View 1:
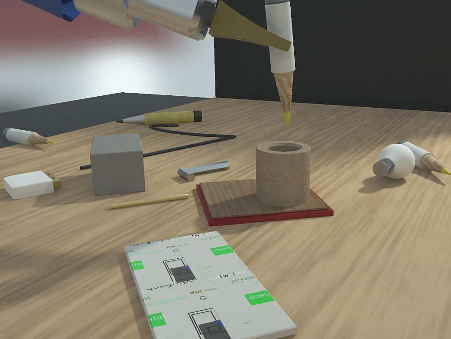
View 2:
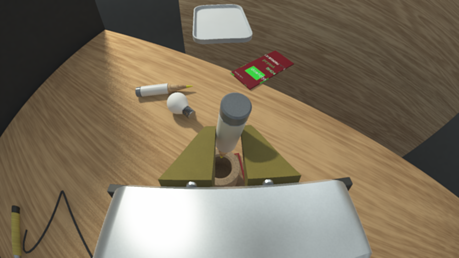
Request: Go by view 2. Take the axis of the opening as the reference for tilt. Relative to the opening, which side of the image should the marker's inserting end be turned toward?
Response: Right
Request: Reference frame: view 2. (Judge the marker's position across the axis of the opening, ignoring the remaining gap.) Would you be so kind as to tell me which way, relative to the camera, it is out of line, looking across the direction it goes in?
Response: Away from the camera
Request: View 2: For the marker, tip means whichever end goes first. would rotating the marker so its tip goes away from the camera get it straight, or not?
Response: no
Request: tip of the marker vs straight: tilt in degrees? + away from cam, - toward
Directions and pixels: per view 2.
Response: +6°
